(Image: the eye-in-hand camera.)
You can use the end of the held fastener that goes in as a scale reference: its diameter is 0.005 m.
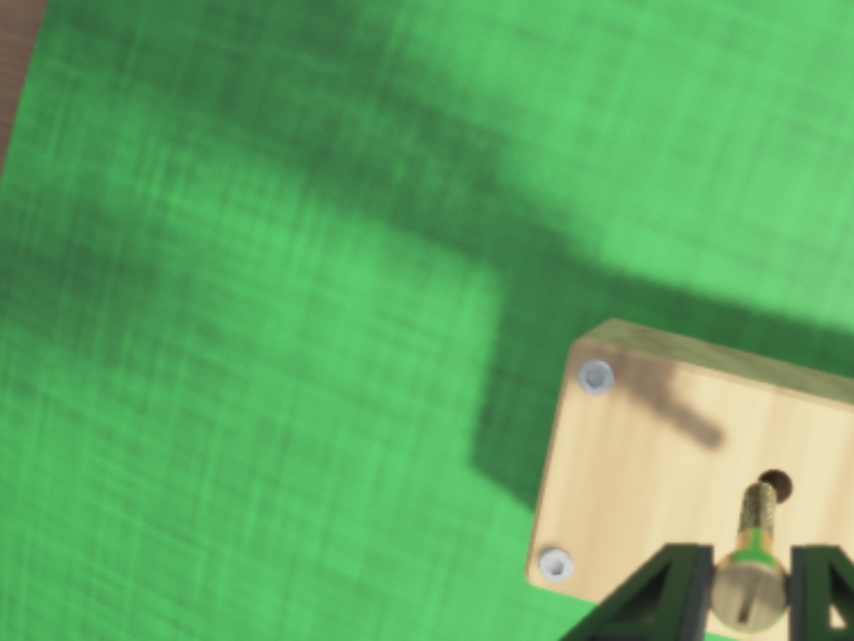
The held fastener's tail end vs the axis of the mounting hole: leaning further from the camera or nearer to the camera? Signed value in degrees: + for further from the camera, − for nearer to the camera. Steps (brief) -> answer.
If it were straight, the held fastener would be seen about 16° from end-on
It's seen about 20° from end-on
Its tail end leans 20 - 16 = 4° further from the camera, so its tip points nearer to the camera
=> 4
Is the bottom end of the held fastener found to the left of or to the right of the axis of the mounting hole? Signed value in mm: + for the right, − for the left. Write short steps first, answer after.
Tip at (759, 497), mounting hole at (774, 487)
Gap along the axis ≈ 12.1 mm
Pushed straight in, it lands at (762, 475)
Its miss has a component of 13.0 px to the left
Scale that way ≈ 6.31 px/mm
Offset = 13.0 / 6.31 = 2.1 mm
=> -2.1
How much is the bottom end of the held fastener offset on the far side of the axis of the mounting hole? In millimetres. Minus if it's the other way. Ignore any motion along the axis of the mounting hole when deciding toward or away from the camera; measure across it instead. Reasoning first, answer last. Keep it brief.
Tip at (759, 497), mounting hole at (774, 487)
Gap along the axis ≈ 12.1 mm
Pushed straight in, it lands at (762, 475)
Its miss has a component of 10.1 px nearer to the camera
Scale that way ≈ 6.07 px/mm
Offset = 10.1 / 6.07 = 1.7 mm
=> -1.7
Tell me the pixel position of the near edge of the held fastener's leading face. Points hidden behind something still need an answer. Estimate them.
(761, 481)
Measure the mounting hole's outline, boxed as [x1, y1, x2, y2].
[755, 469, 793, 505]
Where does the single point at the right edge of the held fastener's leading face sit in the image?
(776, 498)
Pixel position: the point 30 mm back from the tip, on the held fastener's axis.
(750, 582)
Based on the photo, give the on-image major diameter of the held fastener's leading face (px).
33 px
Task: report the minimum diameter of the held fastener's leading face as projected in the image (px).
30 px
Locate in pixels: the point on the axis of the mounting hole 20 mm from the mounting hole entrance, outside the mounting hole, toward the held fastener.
(771, 525)
